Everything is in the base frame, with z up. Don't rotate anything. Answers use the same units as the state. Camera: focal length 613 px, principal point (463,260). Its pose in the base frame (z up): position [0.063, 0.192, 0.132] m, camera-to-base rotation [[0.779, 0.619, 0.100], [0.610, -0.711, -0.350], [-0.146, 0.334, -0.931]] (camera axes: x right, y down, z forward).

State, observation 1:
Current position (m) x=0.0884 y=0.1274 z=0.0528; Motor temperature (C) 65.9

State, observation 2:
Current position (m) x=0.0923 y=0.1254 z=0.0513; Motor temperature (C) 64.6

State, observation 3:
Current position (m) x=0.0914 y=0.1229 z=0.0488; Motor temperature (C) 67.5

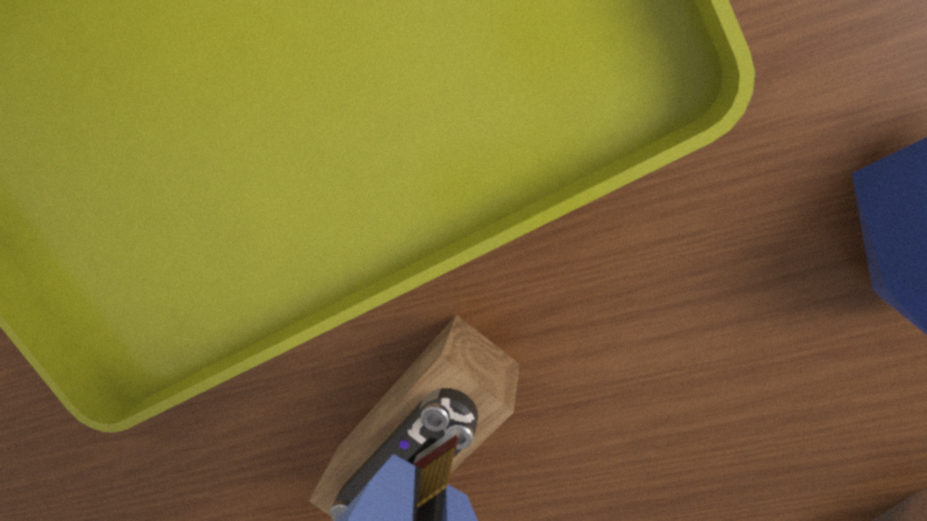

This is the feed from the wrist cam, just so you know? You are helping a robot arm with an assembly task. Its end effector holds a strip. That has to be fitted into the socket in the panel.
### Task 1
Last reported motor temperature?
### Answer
67.5 C
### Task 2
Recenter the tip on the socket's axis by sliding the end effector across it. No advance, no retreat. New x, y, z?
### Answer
x=0.0923 y=0.1124 z=0.0488
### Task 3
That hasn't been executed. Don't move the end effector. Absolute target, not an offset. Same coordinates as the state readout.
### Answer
x=0.0914 y=0.1229 z=0.0488
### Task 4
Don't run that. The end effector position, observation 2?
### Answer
x=0.0923 y=0.1254 z=0.0513
